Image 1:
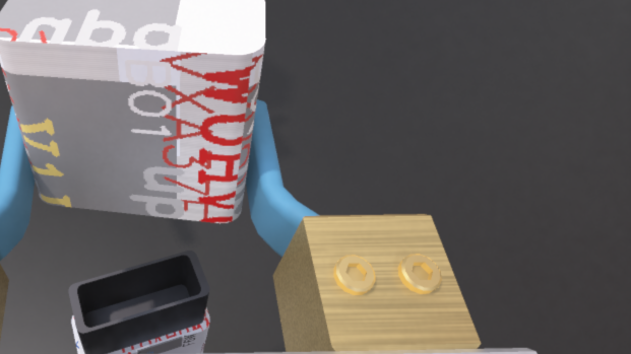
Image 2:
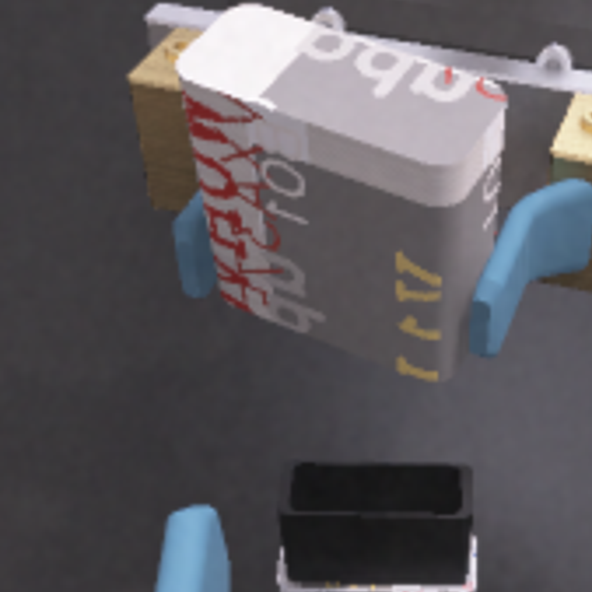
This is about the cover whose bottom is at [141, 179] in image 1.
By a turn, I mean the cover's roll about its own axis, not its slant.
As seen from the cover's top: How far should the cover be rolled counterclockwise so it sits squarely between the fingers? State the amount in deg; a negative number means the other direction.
10.2
